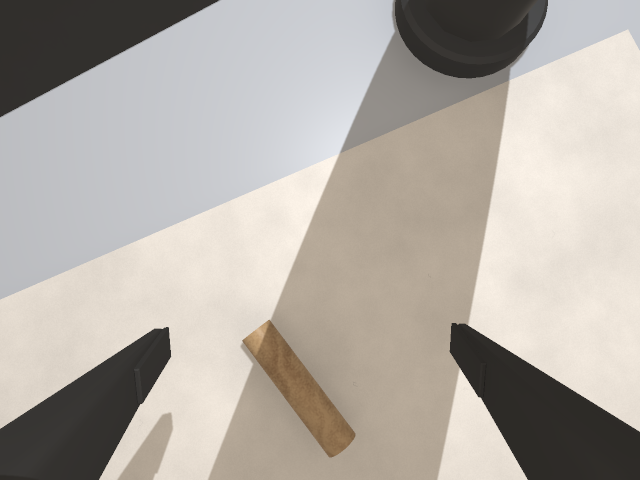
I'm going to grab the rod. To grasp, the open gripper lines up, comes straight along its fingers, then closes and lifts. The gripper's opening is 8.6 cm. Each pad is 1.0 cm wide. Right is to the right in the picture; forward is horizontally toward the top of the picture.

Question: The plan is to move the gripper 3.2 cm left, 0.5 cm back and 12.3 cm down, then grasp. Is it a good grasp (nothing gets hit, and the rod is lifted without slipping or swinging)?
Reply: No.
